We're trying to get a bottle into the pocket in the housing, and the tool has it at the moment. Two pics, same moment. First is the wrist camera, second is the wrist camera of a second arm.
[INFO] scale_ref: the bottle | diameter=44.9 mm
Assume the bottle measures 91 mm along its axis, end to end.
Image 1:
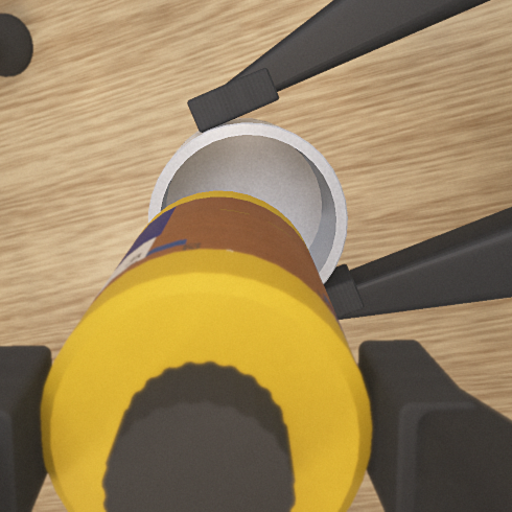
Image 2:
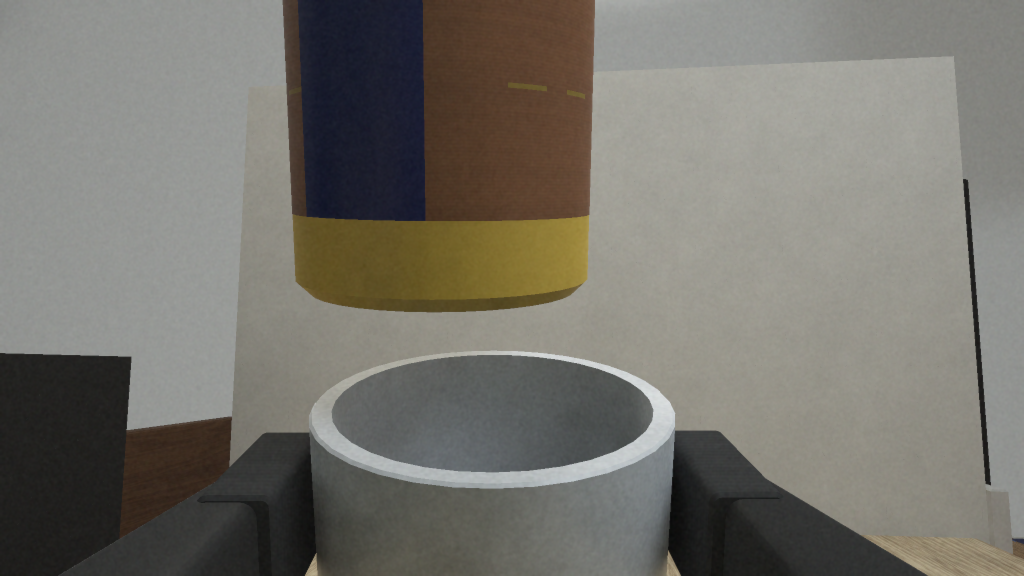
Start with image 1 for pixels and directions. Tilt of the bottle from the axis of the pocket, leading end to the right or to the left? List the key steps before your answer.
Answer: Leading end at (220, 281)
50 mm back along its center line: (212, 359)
If it were straight, that would be at (222, 356)
The difference has a component of 9.6 px to the left
At about 5.81 px/mm, that's 9.6 / 5.81 = 1.7 mm
Its rear end leans asin(1.7 / 50) = 2° that way, so its leading end points to the right
Answer: right
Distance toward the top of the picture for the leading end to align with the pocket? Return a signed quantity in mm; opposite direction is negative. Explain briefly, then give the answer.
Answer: Leading end at (220, 281), pocket at (247, 223)
Gap along the axis ≈ 14.7 mm
Pushed straight in, it lands at (220, 266)
Its miss has a component of 43.2 px toward the bottom of the picture
Scale that way ≈ 3.75 px/mm
Offset = 43.2 / 3.75 = 11.5 mm
Answer: 11.5
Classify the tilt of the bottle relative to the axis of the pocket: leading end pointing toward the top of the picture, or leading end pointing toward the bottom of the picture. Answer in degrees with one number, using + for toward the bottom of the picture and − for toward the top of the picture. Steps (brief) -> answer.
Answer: Leading end at (220, 281)
50 mm back along its center line: (212, 359)
If it were straight, that would be at (222, 356)
The difference has a component of 3.2 px toward the bottom of the picture
At about 5.54 px/mm, that's 3.2 / 5.54 = 0.6 mm
Its rear end leans asin(0.6 / 50) = 1° that way, so its leading end points toward the top of the picture
Answer: -1
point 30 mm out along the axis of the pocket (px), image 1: (253, 248)
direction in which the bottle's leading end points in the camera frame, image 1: [0.03, -0.18, 0.98]
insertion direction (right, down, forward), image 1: [0.00, -0.16, 0.99]
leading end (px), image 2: (444, 287)
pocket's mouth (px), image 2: (493, 400)
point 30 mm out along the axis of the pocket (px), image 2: (493, 193)
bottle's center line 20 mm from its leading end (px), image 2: (443, 158)
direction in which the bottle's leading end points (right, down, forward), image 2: [-0.01, 0.99, 0.16]
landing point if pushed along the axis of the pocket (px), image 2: (445, 376)
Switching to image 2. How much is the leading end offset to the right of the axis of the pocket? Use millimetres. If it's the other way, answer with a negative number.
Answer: -7.3
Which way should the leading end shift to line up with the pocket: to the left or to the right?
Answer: right
